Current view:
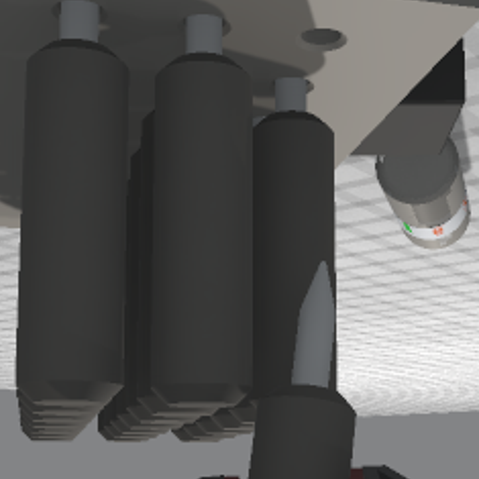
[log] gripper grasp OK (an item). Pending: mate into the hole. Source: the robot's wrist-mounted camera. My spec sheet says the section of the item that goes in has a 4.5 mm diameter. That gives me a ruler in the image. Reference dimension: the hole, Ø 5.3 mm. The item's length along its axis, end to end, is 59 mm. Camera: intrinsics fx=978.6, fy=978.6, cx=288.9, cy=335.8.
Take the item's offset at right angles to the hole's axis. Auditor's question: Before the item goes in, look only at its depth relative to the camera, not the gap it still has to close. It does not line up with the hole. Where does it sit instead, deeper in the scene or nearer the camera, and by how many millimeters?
Deeper in the scene, 3 mm

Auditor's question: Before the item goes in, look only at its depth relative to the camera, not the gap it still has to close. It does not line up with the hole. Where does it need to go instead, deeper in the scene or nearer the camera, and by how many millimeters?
Nearer the camera, 3 mm

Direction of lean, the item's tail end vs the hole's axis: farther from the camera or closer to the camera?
Closer

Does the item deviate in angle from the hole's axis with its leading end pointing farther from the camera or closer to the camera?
Farther

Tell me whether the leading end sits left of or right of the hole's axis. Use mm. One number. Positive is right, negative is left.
0

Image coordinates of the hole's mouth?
(321, 40)

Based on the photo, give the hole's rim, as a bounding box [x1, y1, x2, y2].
[300, 30, 341, 49]

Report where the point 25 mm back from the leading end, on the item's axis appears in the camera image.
(301, 456)

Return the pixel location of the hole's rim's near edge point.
(321, 30)

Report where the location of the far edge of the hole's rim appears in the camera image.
(321, 49)

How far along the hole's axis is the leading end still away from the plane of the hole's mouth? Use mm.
29 mm

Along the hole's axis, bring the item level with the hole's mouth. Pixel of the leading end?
(320, 49)

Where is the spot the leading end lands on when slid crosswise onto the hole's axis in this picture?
(324, 257)

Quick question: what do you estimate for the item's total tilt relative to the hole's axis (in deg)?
10°
